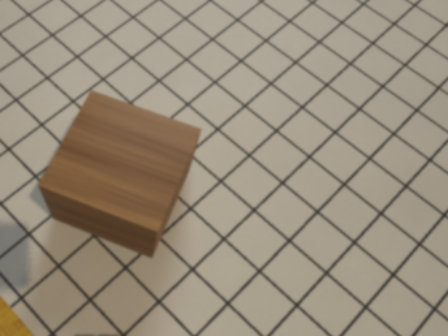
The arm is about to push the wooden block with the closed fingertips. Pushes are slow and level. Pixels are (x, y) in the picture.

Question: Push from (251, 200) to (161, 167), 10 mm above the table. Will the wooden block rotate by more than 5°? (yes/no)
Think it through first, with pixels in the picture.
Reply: In the picture, it goes mostly left.
The center of mass is at (122, 176). Projected to the push's height, it's at (122, 185).
The push's line passes above the center of mass.
Pushing left, above the center of mass, turns it counterclockwise.
Answer: yes
